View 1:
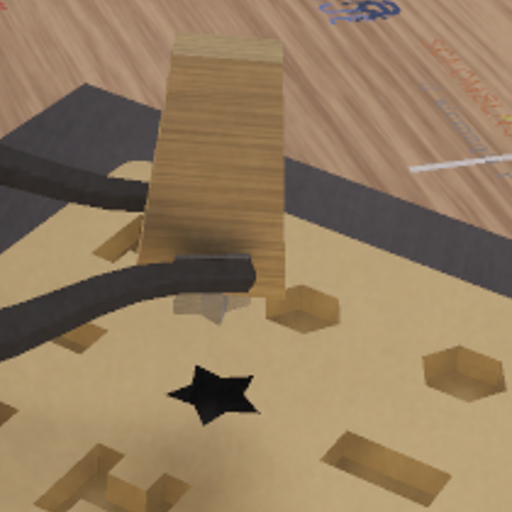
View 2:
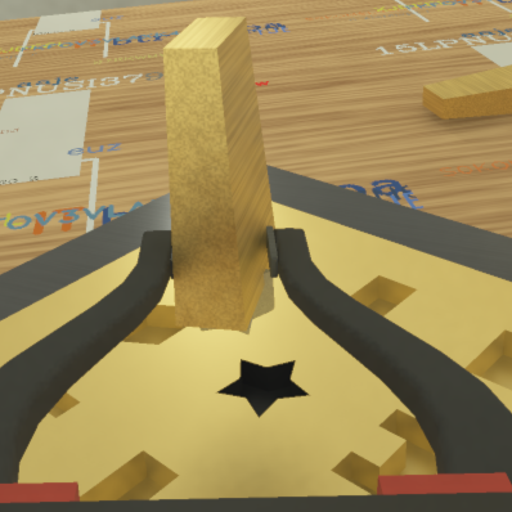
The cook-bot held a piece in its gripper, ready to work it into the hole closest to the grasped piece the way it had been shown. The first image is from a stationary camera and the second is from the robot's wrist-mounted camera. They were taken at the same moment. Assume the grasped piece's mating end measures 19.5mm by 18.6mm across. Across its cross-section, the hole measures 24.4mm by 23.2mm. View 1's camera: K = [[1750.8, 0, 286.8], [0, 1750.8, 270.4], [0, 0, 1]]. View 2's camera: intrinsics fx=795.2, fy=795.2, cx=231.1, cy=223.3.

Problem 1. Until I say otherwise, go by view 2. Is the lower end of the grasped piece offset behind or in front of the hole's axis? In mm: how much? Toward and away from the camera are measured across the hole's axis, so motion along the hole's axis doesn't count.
1.9 mm in front
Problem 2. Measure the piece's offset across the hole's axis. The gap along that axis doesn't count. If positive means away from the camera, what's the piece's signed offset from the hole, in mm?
-1.9 mm
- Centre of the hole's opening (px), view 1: (215, 394)
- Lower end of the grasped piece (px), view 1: (208, 303)
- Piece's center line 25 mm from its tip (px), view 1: (215, 216)
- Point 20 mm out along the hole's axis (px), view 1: (221, 329)
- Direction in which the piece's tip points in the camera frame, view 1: [-0.09, 0.82, 0.56]
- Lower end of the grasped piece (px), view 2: (233, 314)
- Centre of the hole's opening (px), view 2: (264, 384)
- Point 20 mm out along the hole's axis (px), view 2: (259, 320)
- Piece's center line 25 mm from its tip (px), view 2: (224, 223)
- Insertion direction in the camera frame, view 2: [0.08, 0.88, 0.46]
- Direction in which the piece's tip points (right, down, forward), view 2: [0.08, 0.88, 0.46]
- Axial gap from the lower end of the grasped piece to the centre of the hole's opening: 23.7 mm
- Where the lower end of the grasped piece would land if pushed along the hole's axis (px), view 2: (240, 390)
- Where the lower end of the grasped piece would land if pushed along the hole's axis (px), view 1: (201, 380)
